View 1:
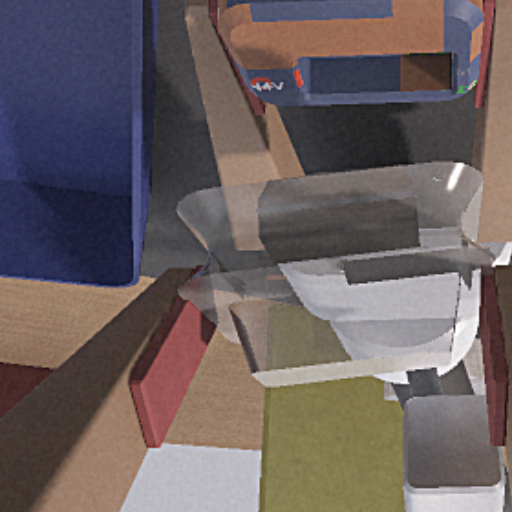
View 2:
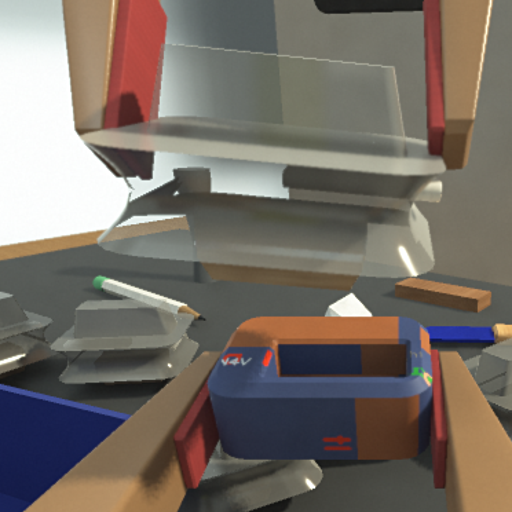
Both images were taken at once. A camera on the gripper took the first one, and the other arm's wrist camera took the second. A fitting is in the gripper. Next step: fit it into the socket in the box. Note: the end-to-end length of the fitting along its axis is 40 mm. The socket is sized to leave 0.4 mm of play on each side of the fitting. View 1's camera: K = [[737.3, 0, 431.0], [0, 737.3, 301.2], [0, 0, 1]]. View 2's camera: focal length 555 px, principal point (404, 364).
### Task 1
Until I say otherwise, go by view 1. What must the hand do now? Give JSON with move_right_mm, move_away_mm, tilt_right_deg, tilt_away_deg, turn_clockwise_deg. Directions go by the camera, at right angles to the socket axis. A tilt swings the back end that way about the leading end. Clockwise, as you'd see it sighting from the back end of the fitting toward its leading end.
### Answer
{"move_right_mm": 8.4, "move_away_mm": -5.4, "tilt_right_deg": -5, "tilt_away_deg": 4, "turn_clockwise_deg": 0}
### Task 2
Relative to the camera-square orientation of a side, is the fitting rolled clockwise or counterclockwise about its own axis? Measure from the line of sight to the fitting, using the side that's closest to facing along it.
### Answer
counterclockwise
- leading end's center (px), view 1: (338, 186)
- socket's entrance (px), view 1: (377, 77)
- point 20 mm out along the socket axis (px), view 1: (378, 164)
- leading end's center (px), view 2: (286, 274)
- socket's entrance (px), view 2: (338, 356)
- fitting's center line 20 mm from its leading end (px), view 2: (285, 174)
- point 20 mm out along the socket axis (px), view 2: (332, 278)
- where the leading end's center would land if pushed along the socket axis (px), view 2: (297, 367)
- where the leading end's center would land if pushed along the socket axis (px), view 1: (338, 89)
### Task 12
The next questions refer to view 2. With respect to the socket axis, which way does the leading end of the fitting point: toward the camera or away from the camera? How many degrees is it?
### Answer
3° toward
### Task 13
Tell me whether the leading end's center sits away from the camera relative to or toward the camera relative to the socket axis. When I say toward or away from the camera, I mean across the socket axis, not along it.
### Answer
toward
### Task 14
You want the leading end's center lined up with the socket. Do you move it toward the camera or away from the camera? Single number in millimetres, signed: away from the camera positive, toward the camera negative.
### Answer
2.9
